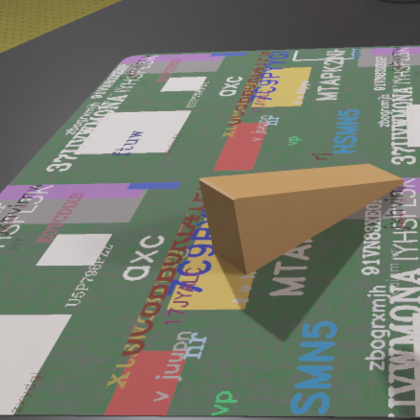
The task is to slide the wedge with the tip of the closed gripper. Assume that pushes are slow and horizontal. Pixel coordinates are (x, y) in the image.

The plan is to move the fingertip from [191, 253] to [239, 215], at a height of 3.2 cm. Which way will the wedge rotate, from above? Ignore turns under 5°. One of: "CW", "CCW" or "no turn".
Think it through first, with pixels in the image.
In the image, it goes mostly right.
The center of mass is at [288, 205]. Projected to the push's height, it's at [285, 178].
The push's line passes through the center of mass.
Pushing right, through the center of mass, slides it with almost no turn.
Answer: no turn
